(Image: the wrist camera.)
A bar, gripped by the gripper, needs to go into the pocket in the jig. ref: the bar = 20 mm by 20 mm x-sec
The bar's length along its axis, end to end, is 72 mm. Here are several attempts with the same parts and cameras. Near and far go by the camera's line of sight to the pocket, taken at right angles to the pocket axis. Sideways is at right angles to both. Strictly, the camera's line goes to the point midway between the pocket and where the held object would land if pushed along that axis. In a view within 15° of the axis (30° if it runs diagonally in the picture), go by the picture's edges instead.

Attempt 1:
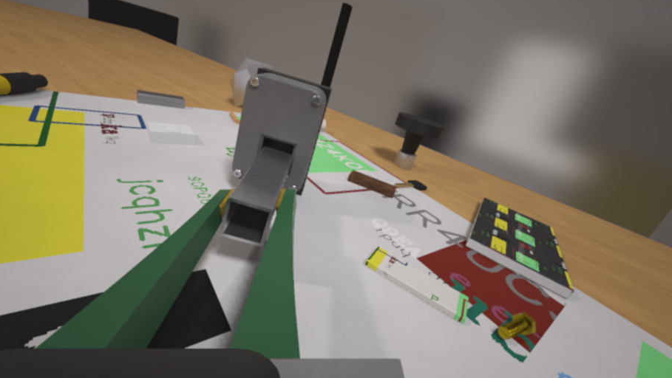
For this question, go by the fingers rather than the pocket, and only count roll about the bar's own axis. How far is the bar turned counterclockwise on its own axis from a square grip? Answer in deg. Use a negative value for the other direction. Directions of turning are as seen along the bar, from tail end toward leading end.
-18.8
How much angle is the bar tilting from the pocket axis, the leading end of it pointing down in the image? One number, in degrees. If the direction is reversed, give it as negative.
-1.6
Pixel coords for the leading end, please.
(274, 164)
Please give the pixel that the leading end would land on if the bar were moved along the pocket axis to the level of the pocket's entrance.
(275, 163)

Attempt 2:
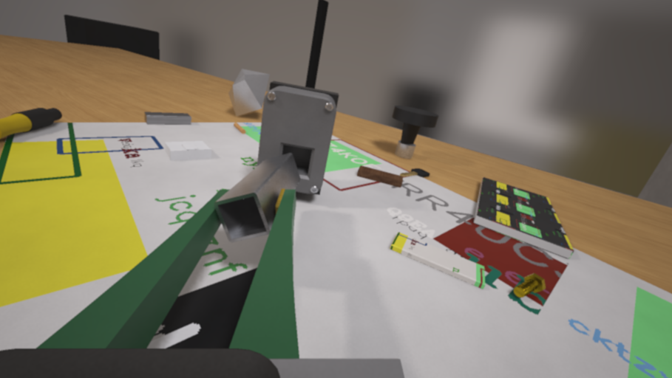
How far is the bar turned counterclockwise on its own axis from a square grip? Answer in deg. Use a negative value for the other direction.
15.9
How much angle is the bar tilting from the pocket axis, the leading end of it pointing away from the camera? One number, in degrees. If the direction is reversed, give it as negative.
2.2
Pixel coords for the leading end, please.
(282, 170)
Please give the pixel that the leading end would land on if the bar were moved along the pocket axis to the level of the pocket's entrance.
(285, 161)

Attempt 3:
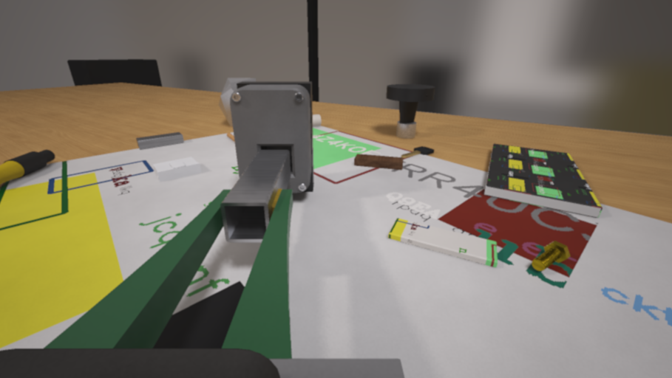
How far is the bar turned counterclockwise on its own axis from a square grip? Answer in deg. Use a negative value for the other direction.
0.0
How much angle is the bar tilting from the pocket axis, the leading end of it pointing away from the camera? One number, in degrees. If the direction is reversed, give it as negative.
0.0
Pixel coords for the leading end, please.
(275, 164)
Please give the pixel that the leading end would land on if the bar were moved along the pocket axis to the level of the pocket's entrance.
(276, 161)

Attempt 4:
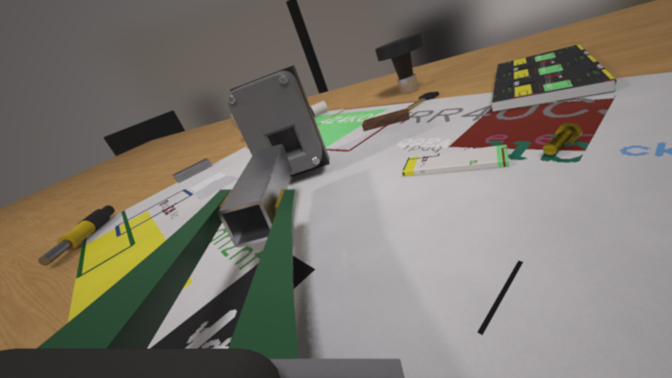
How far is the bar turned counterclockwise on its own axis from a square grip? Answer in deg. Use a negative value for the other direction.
16.0
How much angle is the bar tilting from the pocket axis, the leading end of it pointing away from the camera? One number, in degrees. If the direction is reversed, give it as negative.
-1.0
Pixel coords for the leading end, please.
(273, 161)
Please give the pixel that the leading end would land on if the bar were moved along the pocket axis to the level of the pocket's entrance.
(279, 149)

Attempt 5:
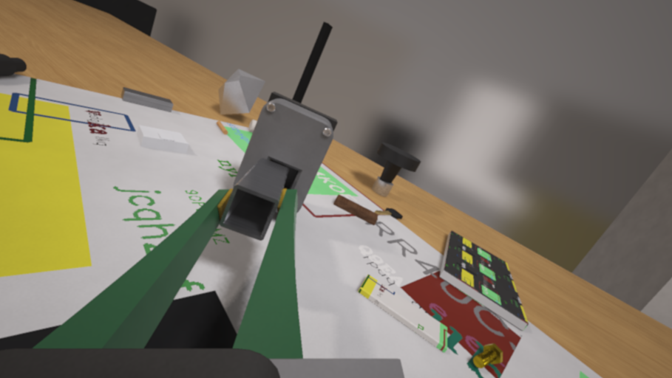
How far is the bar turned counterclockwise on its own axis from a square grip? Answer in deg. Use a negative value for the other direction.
-23.8
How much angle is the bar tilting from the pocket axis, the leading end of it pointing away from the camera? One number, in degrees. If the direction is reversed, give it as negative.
6.7
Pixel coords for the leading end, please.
(269, 176)
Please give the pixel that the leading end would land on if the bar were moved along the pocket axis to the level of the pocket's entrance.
(270, 175)

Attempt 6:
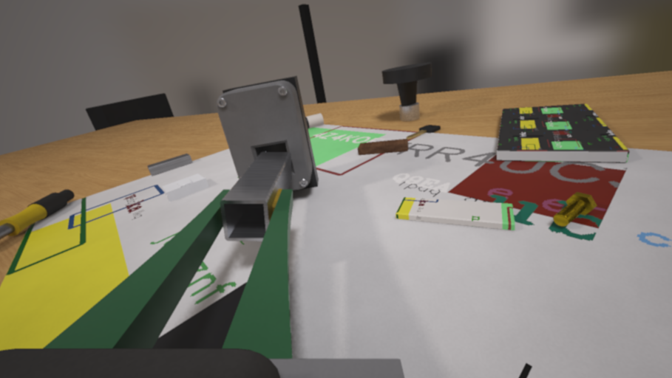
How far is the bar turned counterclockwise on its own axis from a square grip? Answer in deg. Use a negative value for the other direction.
0.0
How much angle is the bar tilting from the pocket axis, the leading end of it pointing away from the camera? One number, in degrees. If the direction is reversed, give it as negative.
0.8
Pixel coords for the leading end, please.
(276, 166)
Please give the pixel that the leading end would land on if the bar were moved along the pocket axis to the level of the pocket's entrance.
(277, 164)
